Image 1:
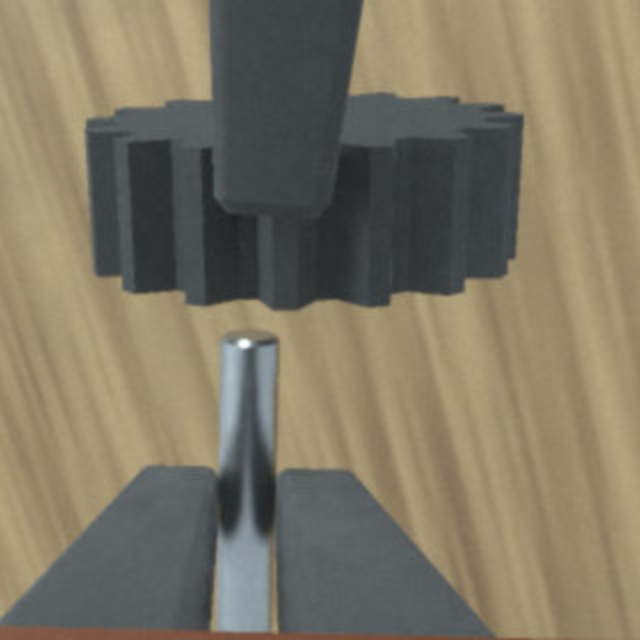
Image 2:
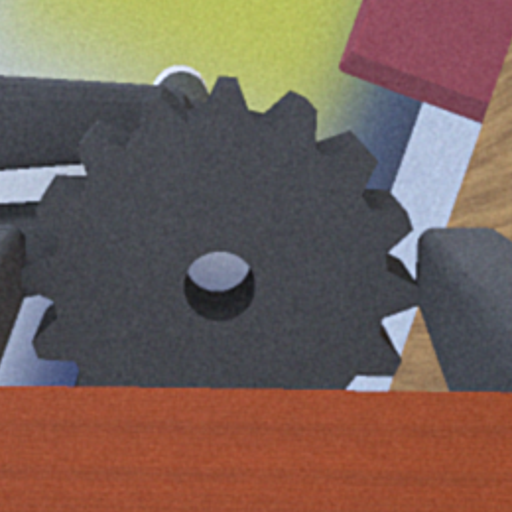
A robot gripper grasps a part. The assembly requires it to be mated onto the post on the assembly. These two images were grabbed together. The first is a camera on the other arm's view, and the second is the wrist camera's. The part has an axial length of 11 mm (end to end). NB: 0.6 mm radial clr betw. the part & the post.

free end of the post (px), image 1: x=250, y=334
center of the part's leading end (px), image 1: x=301, y=256
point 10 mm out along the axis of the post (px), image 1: x=252, y=216
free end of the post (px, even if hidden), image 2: x=209, y=202
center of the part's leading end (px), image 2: x=217, y=259
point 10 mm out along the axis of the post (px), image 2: x=215, y=224
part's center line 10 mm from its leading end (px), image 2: x=219, y=283
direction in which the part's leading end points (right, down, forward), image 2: [0.04, -0.22, 0.97]
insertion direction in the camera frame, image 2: [0.00, -0.25, 0.97]
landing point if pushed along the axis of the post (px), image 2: x=213, y=242
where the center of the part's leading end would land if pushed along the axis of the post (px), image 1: x=299, y=335
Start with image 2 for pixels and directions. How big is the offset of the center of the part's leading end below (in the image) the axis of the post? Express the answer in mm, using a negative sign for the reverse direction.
+4.2
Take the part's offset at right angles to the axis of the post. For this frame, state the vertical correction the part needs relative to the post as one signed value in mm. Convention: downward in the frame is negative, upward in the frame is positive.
+4.2 mm
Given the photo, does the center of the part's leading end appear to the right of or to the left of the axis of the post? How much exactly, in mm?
right, 0.4 mm
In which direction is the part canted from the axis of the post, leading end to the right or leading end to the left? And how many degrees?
right, 3 degrees
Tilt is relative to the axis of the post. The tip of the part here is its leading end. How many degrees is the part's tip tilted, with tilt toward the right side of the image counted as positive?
3°
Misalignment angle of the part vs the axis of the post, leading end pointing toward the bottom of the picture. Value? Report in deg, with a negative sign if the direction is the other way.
+2
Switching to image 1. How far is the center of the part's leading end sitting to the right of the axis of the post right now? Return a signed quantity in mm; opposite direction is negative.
+4.2
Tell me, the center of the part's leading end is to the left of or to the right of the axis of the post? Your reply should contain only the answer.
right
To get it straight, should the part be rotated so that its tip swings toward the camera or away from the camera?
Toward the camera
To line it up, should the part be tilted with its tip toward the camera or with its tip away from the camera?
Tilt it 3° with its tip toward the camera.
